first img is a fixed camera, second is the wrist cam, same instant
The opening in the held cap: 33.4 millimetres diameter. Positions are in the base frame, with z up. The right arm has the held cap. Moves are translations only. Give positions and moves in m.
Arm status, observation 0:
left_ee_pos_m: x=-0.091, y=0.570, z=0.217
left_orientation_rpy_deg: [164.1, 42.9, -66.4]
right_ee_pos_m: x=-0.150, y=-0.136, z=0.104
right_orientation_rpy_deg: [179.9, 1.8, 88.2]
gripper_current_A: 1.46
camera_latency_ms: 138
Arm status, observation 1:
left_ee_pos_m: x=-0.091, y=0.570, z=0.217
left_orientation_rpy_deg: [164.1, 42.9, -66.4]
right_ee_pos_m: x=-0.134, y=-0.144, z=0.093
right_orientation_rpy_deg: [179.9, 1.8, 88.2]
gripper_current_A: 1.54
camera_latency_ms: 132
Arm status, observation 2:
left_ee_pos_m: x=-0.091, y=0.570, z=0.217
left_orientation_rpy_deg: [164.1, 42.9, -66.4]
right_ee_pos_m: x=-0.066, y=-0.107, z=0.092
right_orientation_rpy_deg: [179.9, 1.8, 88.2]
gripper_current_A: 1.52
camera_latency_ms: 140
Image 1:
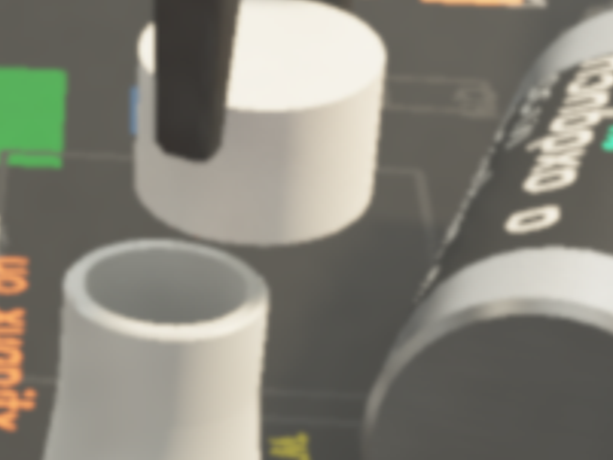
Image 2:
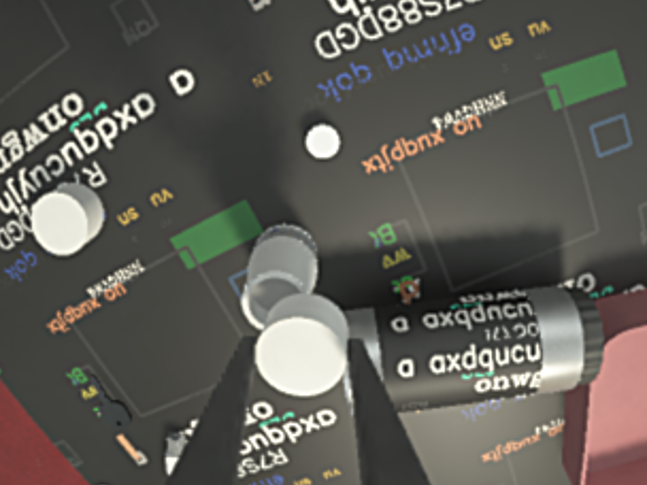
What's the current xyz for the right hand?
x=-0.066, y=-0.107, z=0.092

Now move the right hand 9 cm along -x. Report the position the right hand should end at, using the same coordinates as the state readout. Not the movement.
x=-0.156, y=-0.107, z=0.092
